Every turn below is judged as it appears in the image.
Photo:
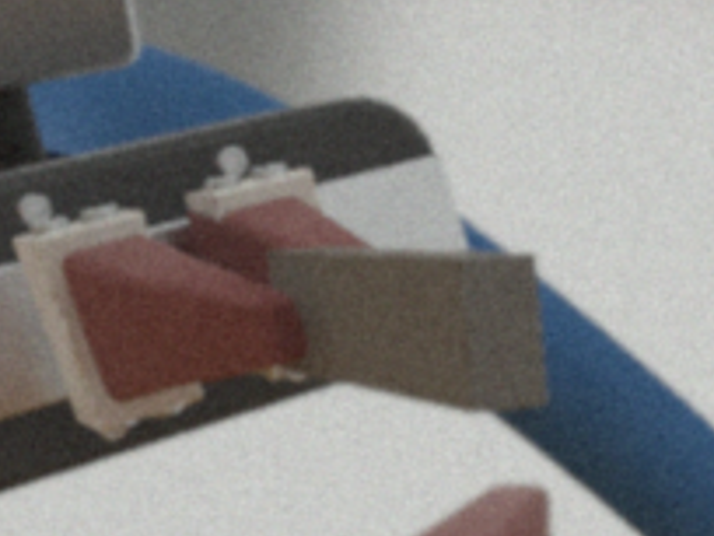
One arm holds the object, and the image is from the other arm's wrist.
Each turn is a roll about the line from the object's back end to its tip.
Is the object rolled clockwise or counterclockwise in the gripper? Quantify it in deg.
11 degrees clockwise
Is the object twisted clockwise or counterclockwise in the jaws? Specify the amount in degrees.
11 degrees clockwise
